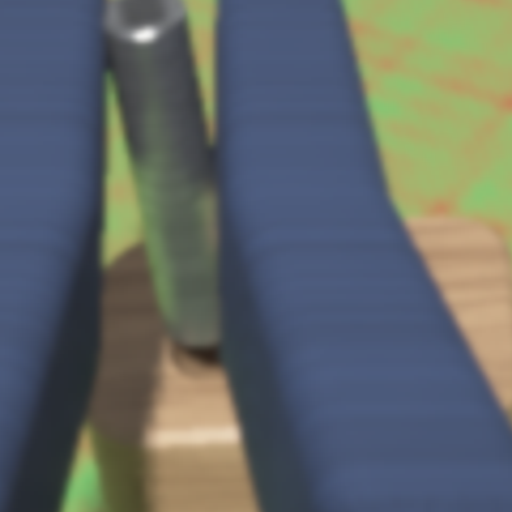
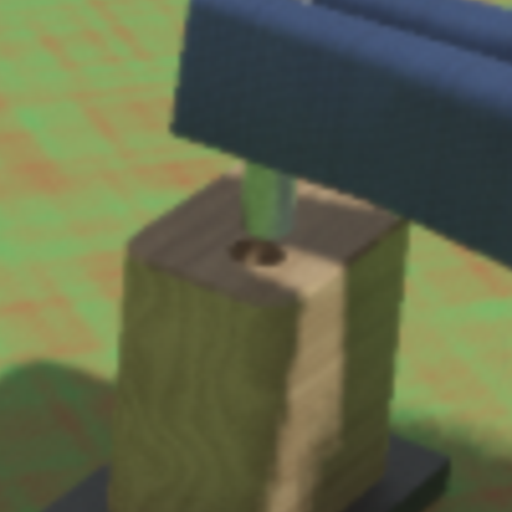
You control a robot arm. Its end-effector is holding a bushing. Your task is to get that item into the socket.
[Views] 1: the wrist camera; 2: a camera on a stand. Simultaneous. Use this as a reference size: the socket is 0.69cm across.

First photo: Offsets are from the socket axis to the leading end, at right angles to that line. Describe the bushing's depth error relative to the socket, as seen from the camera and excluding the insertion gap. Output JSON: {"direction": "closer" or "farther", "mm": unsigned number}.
{"direction": "closer", "mm": 1}
